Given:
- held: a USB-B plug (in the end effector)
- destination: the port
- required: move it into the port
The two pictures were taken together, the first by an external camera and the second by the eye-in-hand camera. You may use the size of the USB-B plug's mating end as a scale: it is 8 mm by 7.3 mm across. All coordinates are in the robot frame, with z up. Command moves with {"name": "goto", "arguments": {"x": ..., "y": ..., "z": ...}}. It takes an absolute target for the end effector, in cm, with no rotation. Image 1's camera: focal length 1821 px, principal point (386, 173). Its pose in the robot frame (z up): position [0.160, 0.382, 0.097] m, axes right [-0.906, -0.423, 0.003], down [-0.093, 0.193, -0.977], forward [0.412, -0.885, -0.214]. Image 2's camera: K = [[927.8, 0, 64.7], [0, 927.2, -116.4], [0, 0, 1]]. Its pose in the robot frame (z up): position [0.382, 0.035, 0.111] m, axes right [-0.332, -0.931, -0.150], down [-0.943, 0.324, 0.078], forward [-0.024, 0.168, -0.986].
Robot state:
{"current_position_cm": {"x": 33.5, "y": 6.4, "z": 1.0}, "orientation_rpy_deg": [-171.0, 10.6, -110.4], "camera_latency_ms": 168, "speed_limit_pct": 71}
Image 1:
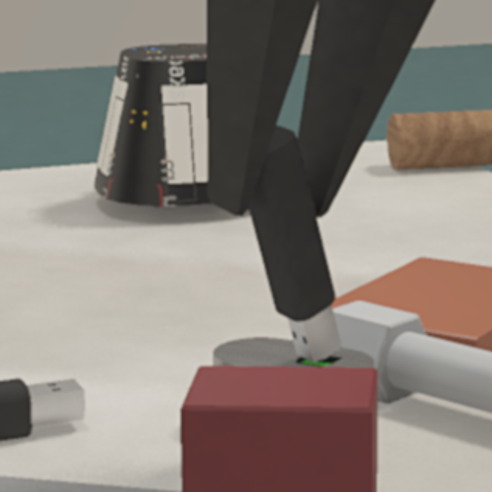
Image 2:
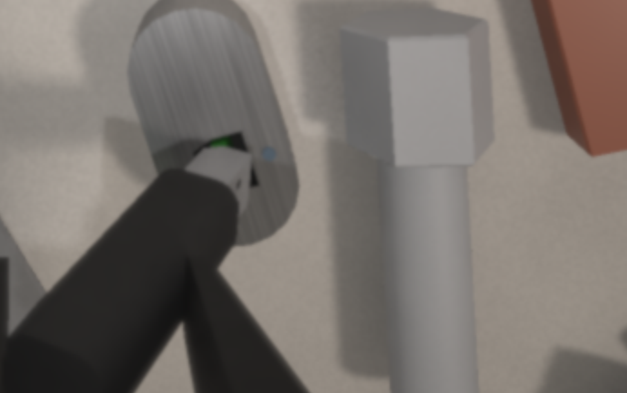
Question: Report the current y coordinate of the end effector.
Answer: 6.4 cm

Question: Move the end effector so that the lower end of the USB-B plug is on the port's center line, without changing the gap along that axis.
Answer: {"name": "goto", "arguments": {"x": 33.5, "y": 6.4, "z": 1.0}}

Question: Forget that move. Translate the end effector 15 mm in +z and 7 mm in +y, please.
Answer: {"name": "goto", "arguments": {"x": 33.5, "y": 7.1, "z": 2.5}}
